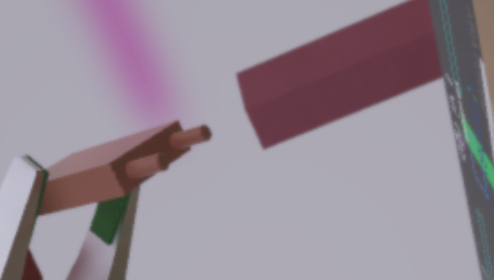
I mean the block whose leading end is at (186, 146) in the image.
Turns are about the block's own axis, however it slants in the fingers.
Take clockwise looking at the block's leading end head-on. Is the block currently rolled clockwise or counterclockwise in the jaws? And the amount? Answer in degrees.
counterclockwise, 23°

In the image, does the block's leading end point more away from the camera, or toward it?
toward

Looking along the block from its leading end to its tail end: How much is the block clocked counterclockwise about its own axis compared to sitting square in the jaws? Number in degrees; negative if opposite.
23

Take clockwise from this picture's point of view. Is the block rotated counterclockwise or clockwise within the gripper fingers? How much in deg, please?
counterclockwise, 23°
